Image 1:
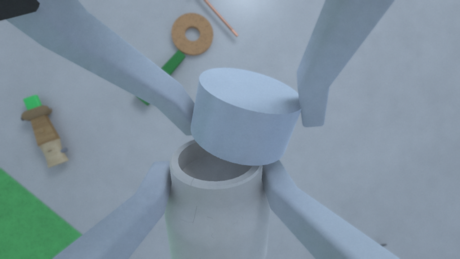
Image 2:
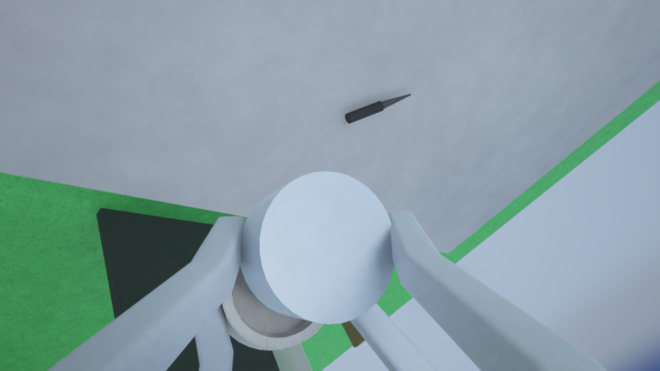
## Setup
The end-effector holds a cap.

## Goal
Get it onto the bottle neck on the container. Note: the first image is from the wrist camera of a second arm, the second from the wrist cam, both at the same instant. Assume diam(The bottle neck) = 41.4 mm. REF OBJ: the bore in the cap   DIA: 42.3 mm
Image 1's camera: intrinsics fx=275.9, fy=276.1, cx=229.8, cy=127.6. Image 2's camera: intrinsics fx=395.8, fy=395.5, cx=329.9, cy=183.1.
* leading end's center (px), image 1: (238,135)
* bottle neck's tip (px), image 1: (216,157)
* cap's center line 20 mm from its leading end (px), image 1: (249,97)
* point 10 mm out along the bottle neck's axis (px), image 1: (215,137)
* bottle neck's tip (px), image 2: (280,287)
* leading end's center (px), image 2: (302,249)
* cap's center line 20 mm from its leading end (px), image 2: (326,245)
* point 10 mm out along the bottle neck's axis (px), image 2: (283,289)
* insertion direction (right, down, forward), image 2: [-0.23, 0.21, 0.95]
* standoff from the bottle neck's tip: 5.2 mm
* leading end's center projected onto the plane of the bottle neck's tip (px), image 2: (300,250)
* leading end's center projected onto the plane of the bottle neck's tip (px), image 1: (238,144)

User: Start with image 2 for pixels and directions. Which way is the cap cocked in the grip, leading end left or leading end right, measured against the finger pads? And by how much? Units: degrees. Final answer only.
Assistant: left, 24°

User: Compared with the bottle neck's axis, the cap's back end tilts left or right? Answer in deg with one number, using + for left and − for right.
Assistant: -13

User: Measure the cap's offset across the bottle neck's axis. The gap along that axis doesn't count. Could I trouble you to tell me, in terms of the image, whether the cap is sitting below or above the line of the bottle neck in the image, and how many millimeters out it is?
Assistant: Above, 13.4 mm

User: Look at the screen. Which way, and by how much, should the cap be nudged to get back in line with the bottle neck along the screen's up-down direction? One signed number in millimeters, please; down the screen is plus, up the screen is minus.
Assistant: +13.4 mm

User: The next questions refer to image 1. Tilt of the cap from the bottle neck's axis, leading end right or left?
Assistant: left
